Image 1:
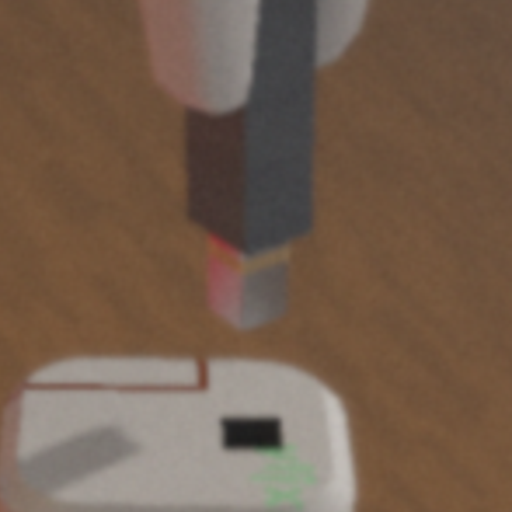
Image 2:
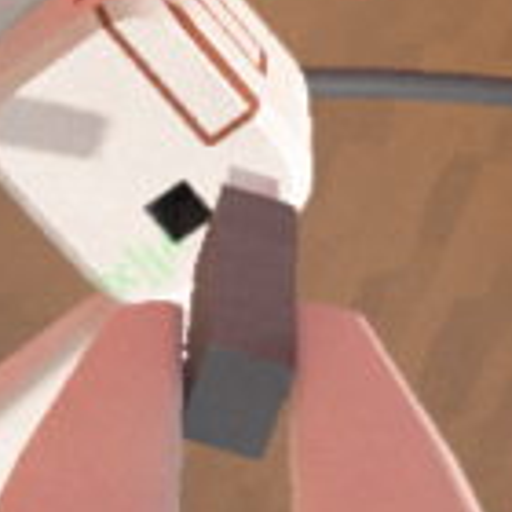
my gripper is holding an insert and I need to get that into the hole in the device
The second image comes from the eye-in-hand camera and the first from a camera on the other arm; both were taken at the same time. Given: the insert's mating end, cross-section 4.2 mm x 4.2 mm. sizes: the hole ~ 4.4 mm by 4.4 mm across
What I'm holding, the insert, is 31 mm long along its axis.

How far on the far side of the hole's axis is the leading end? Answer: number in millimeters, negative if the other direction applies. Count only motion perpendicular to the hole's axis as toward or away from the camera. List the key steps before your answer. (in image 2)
Image 2: leading end at (247, 194), hole at (179, 211)
Image 1: leading end at (248, 311), hole at (251, 433)
Let g be the gap along the axis, d the offset away from image 2's camera, and s the offset to the right in image 2
s ≈ 5.3 mm
In image 2 it looks -1.7 mm out along the axis: 0.47 g + 0.88 d - 0.03 s = -1.7
In image 1 it looks 8.7 mm out along the axis: 0.84 g - 0.32 d + 0.44 s = 8.7
Solving: g = 5.7 mm, d = -4.8 mm
Answer: -4.8
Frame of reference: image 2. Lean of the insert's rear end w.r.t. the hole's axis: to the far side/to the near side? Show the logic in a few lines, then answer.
Leading end at (247, 194)
30 mm back along its center line: (235, 397)
If it were straight, that would be at (246, 409)
The difference has a component of 11.3 px to the near side
At about 13.4 px/mm, that's 11.3 / 13.4 = 0.8 mm
Its rear end leans asin(0.8 / 30) = 2° that way, so its leading end points to the far side
Answer: Near side
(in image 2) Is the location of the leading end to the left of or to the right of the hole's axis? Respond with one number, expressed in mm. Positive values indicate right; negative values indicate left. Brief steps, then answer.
Leading end at (247, 194), hole at (179, 211)
Gap along the axis ≈ 5.8 mm
Pushed straight in, it lands at (248, 160)
Its miss has a component of 66.3 px right
Scale that way ≈ 12.47 px/mm
Offset = 66.3 / 12.47 = 5.3 mm
Answer: 5.3
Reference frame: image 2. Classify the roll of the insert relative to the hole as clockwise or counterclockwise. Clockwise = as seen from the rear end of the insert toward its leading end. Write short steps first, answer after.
Across its leading end, its midline runs from (222, 186) to (273, 201)
Matched to the hole, that would run from (231, 174) to (264, 213)
So it's rolled about 34° counterclockwise
Answer: Counterclockwise
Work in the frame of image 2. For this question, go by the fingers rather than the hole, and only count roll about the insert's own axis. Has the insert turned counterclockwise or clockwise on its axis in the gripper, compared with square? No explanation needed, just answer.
Clockwise
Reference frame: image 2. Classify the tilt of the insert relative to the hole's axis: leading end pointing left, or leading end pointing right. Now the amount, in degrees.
1° right
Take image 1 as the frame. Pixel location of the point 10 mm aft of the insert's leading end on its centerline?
(248, 187)
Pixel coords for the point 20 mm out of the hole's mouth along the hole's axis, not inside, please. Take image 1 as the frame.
(264, 179)
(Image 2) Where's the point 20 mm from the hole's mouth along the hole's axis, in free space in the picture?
(171, 343)
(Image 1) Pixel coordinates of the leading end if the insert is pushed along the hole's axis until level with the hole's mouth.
(244, 379)
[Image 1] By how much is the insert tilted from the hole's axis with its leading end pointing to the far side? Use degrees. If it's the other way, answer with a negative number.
0
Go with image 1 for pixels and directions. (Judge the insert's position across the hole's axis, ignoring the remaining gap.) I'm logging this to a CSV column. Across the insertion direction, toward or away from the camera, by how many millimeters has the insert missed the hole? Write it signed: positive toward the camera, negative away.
-7.1
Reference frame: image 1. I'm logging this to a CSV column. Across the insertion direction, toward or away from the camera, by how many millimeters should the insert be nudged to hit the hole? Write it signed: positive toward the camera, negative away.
7.1
